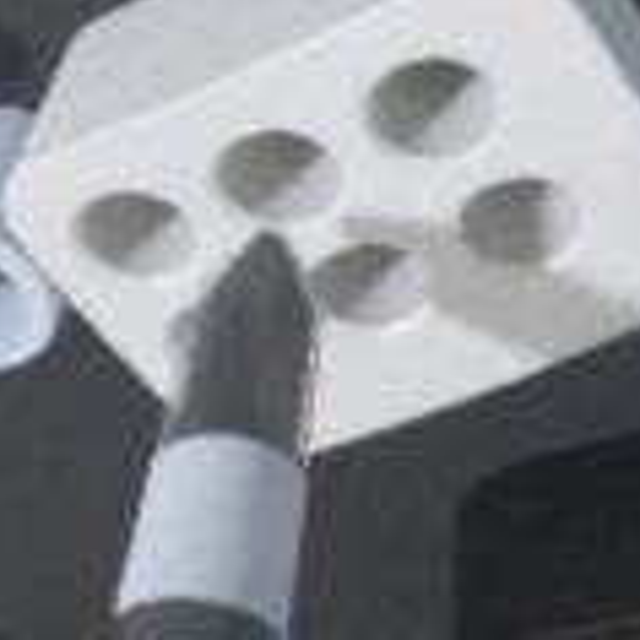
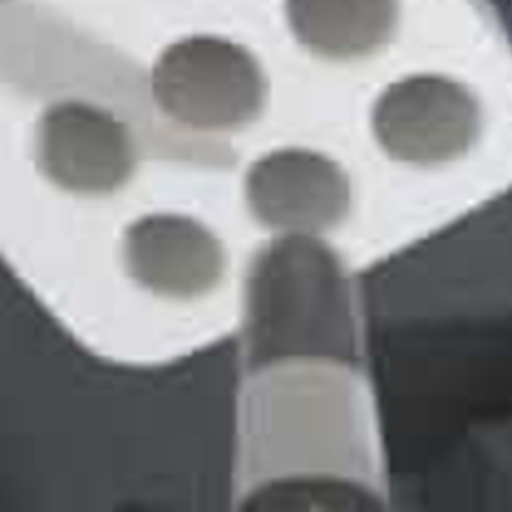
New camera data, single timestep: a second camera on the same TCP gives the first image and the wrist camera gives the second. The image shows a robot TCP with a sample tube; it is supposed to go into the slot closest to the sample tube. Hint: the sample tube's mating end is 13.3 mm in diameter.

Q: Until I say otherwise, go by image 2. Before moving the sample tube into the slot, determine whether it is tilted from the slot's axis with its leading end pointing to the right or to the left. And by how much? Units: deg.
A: Right, 0.1°
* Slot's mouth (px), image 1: (280, 184)
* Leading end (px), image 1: (271, 236)
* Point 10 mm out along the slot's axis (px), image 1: (271, 237)
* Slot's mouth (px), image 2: (294, 195)
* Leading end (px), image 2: (296, 229)
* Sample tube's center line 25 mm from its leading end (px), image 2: (301, 339)
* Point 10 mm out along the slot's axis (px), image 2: (295, 232)
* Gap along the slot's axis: 9.6 mm
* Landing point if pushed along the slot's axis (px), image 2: (294, 194)
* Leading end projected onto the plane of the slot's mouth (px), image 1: (280, 186)

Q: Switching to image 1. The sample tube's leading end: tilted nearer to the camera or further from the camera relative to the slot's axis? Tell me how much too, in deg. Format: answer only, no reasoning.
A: Further, 0.3°
